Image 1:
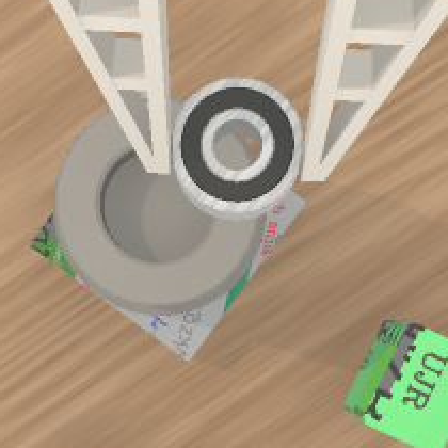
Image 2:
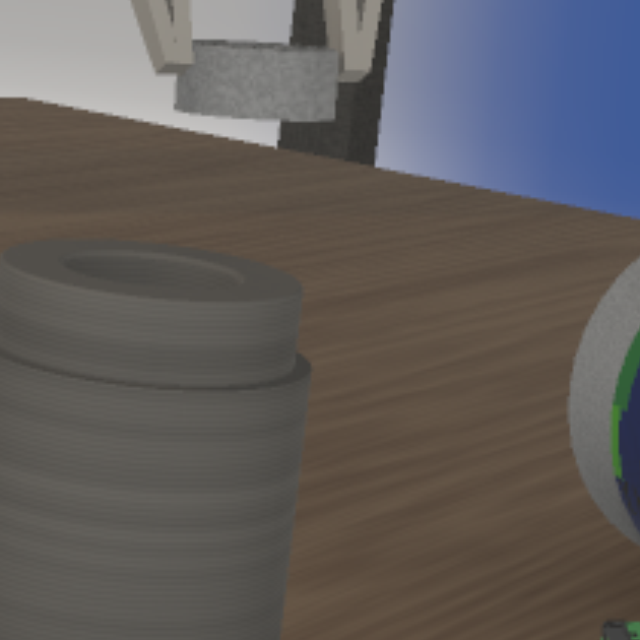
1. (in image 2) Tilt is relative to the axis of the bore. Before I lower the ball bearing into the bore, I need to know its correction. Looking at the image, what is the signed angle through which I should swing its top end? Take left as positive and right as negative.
-3.1°

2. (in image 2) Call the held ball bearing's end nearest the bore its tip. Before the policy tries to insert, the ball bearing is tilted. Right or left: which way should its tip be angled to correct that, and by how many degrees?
Left, 3.1 degrees

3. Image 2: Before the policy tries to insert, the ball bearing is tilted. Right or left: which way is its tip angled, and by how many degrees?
Right, 3.1 degrees

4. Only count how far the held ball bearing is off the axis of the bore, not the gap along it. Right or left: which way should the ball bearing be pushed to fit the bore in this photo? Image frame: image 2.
It should be pushed to the left.

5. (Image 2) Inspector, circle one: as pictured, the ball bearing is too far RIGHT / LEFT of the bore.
Right

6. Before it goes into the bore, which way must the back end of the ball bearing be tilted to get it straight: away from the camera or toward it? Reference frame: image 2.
The back end must be tilted 3.0° toward the camera.

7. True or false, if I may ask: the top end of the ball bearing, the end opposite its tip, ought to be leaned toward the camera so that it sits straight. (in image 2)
True

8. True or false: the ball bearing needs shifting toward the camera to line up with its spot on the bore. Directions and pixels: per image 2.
True

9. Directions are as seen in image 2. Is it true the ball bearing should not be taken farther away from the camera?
Yes

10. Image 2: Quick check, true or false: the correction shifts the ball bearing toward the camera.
True
